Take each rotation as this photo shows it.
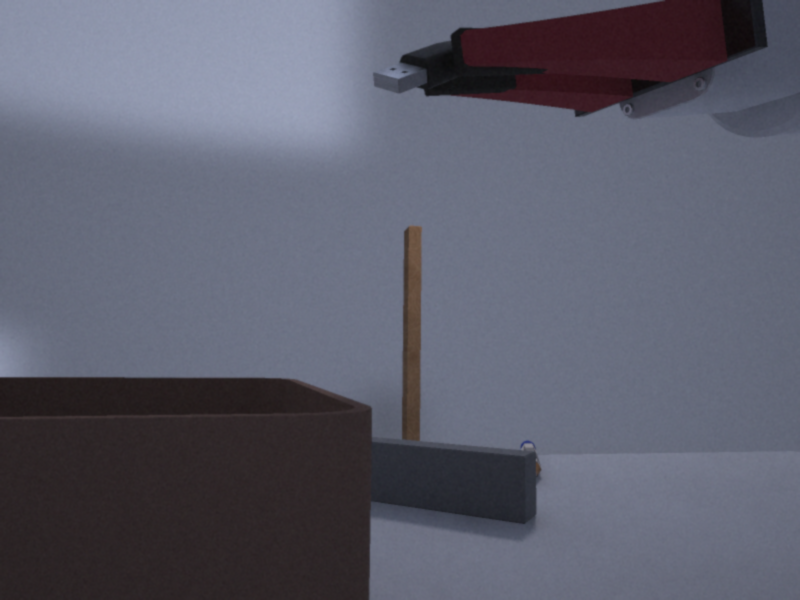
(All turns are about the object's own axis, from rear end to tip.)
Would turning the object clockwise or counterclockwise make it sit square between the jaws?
Counterclockwise
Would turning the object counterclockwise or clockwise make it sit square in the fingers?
Counterclockwise
